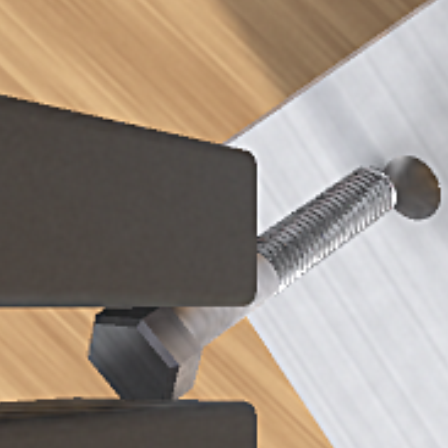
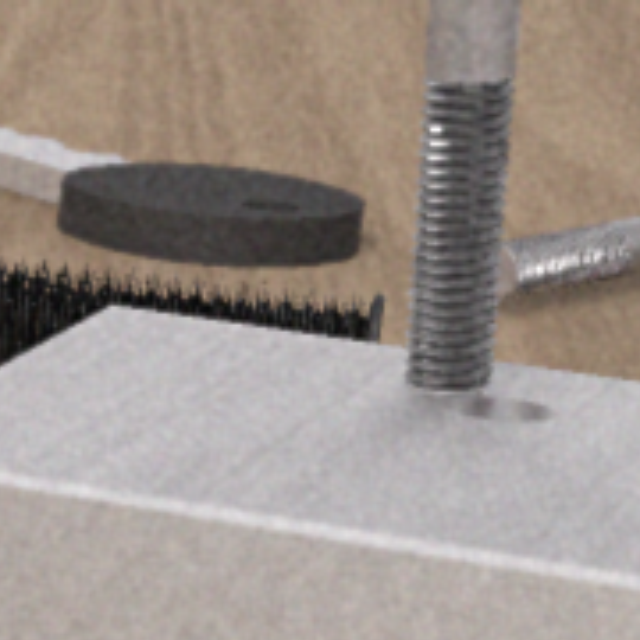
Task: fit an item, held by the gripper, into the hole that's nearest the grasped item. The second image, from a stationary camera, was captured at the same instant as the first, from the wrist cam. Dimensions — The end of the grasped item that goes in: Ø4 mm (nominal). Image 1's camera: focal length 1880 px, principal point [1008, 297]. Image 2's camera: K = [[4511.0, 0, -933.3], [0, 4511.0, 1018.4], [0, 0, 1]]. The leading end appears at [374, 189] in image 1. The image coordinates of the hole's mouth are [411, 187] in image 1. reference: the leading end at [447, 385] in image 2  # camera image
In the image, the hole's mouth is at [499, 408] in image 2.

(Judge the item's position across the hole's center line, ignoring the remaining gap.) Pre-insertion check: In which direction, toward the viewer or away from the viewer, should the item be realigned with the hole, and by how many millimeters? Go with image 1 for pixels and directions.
Toward the viewer, 3 mm
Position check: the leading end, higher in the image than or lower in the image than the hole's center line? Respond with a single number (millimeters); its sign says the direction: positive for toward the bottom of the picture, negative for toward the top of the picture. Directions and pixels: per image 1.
-1
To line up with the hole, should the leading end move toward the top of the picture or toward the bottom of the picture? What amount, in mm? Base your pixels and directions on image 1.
down, 1 mm
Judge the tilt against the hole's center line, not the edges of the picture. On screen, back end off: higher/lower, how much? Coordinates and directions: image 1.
Lower, 7°
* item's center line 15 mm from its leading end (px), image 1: [248, 278]
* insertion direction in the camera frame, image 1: [0.31, -0.34, 0.89]
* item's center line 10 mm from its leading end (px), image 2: [463, 169]
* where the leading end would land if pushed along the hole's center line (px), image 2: [446, 394]
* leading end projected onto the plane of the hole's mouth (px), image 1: [377, 187]
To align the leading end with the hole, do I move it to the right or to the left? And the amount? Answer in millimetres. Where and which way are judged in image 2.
right, 2 mm
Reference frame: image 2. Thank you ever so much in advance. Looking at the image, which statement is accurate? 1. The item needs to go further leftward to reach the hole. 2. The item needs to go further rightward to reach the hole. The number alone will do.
2
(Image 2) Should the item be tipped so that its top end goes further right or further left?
right
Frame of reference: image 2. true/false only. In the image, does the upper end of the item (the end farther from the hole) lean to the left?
true
